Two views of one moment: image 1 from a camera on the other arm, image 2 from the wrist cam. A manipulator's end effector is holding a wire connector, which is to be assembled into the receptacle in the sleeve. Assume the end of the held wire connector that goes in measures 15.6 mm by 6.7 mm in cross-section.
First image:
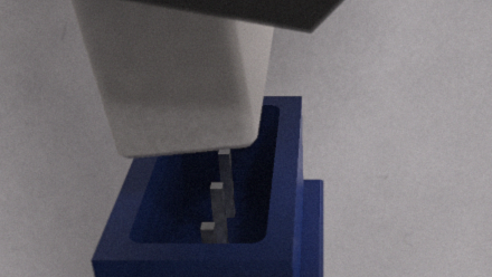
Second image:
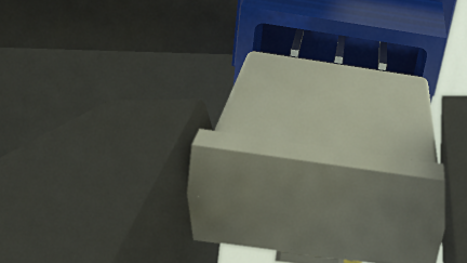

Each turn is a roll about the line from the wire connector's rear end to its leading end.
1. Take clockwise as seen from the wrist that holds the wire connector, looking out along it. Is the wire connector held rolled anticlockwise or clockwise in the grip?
Clockwise
